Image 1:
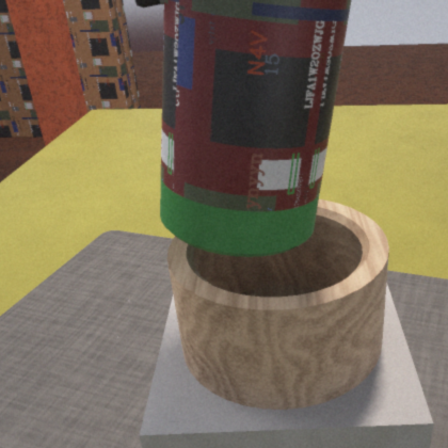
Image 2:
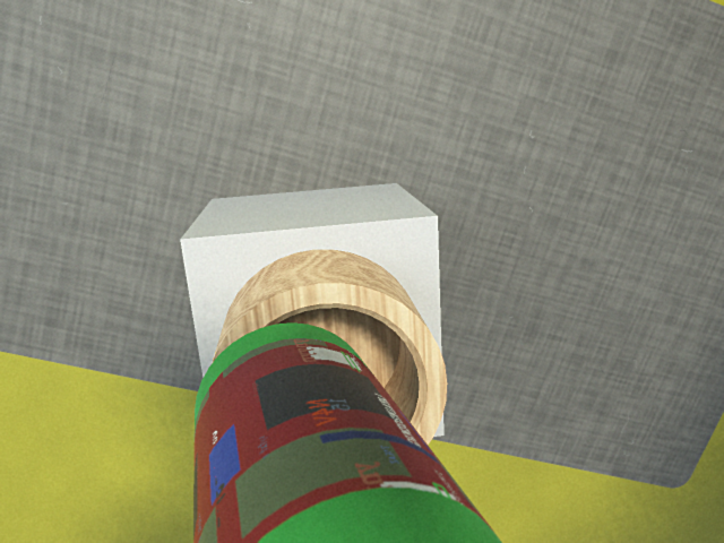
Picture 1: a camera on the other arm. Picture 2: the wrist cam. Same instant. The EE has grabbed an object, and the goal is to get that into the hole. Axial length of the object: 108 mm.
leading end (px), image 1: (237, 223)
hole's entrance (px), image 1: (277, 243)
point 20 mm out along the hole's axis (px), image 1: (274, 183)
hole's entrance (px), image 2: (329, 397)
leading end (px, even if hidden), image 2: (285, 404)
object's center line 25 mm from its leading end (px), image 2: (301, 452)
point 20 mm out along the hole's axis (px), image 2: (334, 437)
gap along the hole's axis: 6 mm
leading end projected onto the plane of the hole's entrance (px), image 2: (285, 393)
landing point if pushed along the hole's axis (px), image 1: (239, 241)

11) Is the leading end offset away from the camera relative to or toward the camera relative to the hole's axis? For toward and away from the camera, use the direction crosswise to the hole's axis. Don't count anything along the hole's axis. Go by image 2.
toward

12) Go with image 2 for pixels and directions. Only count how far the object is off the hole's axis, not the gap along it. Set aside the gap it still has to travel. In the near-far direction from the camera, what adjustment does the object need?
Move it farther from the camera.

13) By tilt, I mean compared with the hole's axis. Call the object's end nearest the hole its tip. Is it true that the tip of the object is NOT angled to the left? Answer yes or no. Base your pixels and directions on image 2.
no

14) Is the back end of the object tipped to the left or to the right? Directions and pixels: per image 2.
right

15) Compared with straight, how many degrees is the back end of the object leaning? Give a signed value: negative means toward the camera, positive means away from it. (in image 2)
-3.8°

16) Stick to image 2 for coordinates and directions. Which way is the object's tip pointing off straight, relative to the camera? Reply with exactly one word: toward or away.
away
